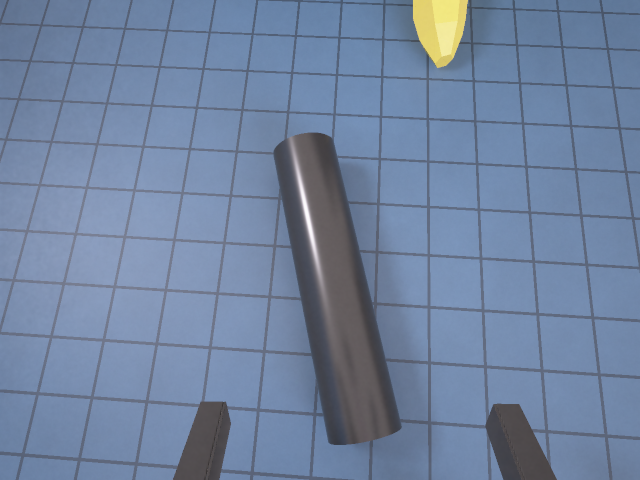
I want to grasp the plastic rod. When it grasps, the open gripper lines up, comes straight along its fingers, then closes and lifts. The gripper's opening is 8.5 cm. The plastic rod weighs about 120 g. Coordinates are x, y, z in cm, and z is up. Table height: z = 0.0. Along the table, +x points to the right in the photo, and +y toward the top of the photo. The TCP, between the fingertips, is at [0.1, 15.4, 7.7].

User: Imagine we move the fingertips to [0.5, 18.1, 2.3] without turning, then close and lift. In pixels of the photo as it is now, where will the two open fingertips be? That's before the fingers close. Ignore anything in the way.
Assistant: [265, 336] and [446, 337]

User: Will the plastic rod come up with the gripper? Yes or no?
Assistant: Yes
